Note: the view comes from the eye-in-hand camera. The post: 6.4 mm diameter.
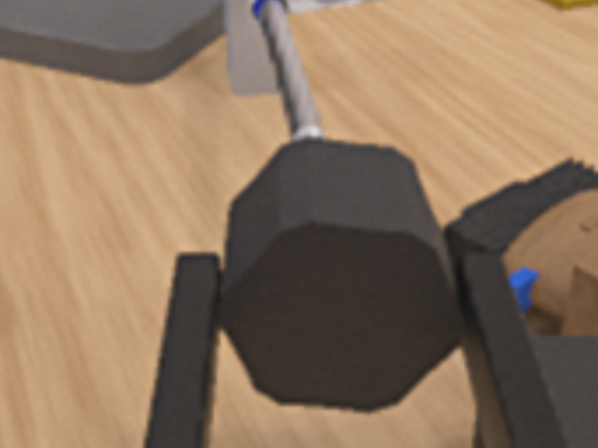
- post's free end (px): (310, 145)
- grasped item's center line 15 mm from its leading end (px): (338, 285)
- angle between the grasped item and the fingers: 0°
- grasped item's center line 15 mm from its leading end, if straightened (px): (351, 285)
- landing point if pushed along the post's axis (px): (310, 145)
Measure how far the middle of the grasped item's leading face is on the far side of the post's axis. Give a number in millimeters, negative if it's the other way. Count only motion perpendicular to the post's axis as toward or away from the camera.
0
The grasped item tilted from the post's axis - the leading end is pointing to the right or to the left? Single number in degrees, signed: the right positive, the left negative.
6
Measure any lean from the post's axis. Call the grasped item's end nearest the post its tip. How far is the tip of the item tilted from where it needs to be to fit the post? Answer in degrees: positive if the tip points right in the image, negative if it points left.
+6°
